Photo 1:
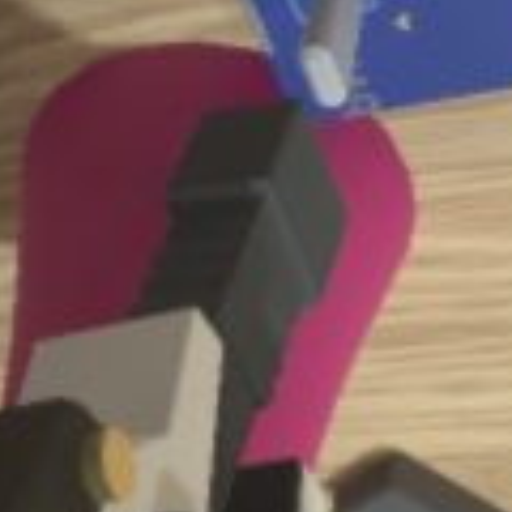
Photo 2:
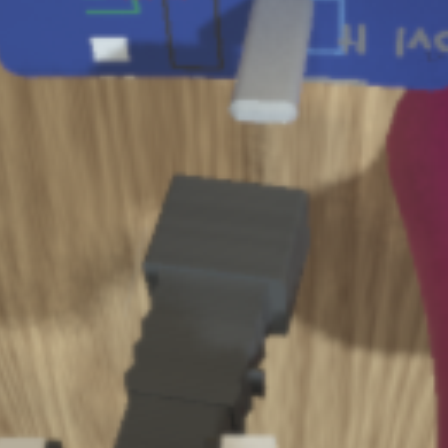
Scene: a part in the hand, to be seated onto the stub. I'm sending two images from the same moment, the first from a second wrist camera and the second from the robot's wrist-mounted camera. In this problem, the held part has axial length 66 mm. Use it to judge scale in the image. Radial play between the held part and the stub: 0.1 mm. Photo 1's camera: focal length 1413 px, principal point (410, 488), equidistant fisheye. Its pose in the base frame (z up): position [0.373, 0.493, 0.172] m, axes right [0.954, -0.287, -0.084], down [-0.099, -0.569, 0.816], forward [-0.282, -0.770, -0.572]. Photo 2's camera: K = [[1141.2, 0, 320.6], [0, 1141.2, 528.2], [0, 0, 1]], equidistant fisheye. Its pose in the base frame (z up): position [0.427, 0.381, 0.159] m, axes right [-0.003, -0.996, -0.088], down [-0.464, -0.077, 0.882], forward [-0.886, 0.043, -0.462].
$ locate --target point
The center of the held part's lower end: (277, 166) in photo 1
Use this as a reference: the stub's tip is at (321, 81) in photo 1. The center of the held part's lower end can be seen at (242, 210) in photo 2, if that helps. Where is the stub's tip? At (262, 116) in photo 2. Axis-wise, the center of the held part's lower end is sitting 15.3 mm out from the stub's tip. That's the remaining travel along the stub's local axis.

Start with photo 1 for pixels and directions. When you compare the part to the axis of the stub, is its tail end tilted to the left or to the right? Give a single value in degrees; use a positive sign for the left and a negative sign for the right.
6

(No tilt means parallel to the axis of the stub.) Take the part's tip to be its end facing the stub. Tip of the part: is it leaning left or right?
Right.

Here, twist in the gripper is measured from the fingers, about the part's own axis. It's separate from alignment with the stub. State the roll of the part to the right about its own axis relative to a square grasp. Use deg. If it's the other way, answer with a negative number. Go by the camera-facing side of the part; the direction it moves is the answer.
-1

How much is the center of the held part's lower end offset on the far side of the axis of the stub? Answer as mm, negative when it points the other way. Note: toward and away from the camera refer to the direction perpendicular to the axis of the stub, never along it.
0.7

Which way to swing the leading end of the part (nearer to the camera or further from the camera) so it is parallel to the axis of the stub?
Nearer

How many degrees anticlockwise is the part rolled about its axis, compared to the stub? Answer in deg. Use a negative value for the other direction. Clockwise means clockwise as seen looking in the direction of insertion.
0

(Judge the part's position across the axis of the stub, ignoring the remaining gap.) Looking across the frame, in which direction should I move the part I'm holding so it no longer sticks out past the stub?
To the right.

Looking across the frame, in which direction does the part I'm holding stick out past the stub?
To the left.
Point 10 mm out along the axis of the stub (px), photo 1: (310, 136)
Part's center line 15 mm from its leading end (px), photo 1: (241, 254)
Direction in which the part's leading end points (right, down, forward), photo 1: [0.18, -0.76, 0.62]
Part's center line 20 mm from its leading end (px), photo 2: (206, 336)
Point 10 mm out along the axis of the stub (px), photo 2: (253, 166)
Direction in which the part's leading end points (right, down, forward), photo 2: [0.18, -0.90, 0.40]
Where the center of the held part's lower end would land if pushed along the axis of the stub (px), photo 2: (257, 131)
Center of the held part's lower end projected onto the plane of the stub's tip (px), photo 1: (296, 80)

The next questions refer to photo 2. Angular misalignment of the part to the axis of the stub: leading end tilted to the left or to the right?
Right

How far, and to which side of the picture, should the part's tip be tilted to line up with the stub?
5° to the left
